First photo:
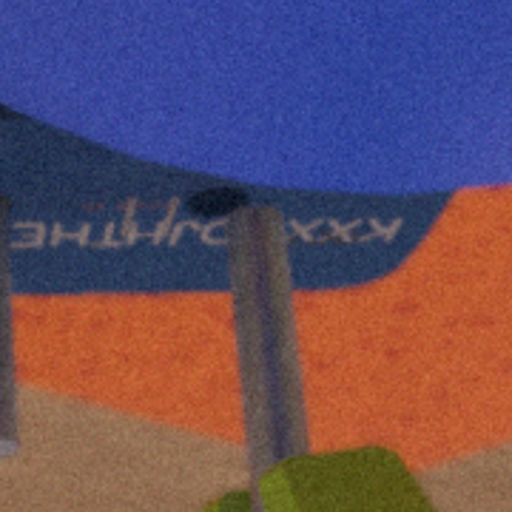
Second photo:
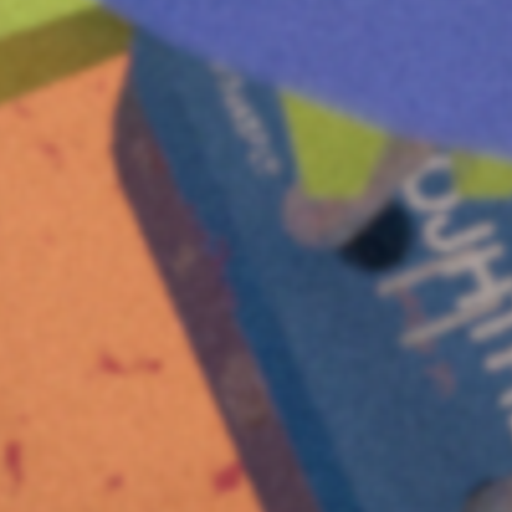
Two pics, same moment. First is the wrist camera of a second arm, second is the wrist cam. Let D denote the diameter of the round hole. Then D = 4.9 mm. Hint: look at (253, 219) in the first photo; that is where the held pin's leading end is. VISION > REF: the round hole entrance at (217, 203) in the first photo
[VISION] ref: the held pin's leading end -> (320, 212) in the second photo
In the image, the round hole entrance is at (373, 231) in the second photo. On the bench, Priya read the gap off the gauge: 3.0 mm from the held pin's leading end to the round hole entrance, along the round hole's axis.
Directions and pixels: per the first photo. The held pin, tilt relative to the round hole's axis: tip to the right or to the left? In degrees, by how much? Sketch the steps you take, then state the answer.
Tip at (253, 219)
10 mm back along its center line: (267, 346)
If it were straight, that would be at (273, 344)
The difference has a component of 5.8 px to the left
At about 14.5 px/mm, that's 5.8 / 14.5 = 0.4 mm
Its tail end leans asin(0.4 / 10) = 2° that way, so its tip points to the right
Answer: Right, 2°
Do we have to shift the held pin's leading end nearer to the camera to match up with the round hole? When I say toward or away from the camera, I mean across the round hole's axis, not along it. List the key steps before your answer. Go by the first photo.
The first photo: tip at (253, 219), round hole at (217, 203)
The second photo: tip at (320, 212), round hole at (373, 231)
Let g be the gap along the axis, d the offset away from the first photo's camera, and s the offset to the right in the first photo
s ≈ 2.5 mm
In the first photo it looks 1.4 mm out along the axis: 0.88 g + 0.47 d - 0.01 s = 1.4
In the second photo it looks -1.0 mm out along the axis: 0.28 g + 0.94 d + 0.21 s = -1.0
Solving: g = 3.0 mm, d = -2.5 mm
Answer: No
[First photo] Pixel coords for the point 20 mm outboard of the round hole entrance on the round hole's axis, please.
(252, 456)
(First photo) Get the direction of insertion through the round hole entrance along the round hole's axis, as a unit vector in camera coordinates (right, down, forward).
[-0.04, -0.86, 0.51]
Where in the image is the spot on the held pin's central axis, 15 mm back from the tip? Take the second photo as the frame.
(375, 153)
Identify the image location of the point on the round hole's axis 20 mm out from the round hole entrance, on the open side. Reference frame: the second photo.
(442, 145)
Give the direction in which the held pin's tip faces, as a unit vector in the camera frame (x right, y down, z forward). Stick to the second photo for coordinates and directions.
[-0.14, 0.23, 0.96]
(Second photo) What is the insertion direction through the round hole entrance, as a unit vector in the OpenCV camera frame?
[-0.10, 0.26, 0.96]
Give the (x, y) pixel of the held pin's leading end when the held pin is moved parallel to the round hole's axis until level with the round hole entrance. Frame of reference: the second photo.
(312, 224)
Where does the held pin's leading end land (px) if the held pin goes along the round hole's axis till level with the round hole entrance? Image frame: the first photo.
(248, 183)
